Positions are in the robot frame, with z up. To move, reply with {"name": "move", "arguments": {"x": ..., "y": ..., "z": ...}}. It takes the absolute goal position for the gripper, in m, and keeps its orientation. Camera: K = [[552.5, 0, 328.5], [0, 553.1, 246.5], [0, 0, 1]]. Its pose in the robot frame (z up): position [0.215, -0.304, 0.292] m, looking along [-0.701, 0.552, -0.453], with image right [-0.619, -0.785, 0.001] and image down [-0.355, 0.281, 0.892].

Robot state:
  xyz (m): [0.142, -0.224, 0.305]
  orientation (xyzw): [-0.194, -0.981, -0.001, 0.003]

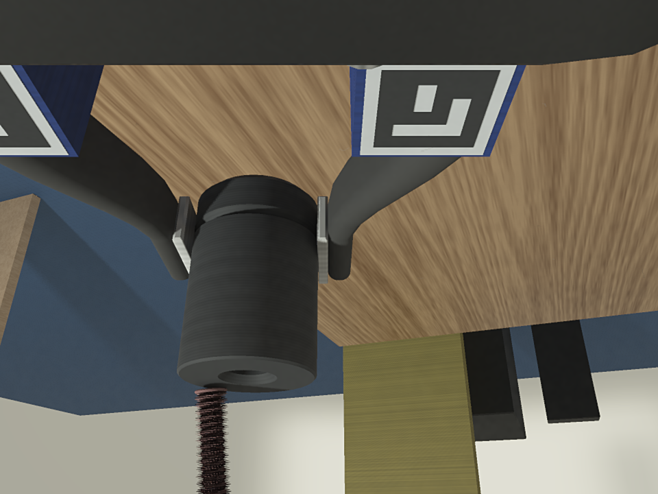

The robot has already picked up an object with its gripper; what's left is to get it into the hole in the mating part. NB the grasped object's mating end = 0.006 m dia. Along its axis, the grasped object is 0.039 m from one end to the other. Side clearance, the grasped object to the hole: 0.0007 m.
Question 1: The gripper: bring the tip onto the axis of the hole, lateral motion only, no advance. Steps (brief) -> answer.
Now at [0.142, -0.224, 0.305]
Move by [0.000, -0.009, 0.000]
x: 0.142 + 0.000 = 0.142
y: -0.224 - 0.009 = -0.233
z: 0.305 + 0.000 = 0.305
So: {"name": "move", "arguments": {"x": 0.142, "y": -0.233, "z": 0.305}}
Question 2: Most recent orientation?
[-0.194, -0.981, -0.001, 0.003]
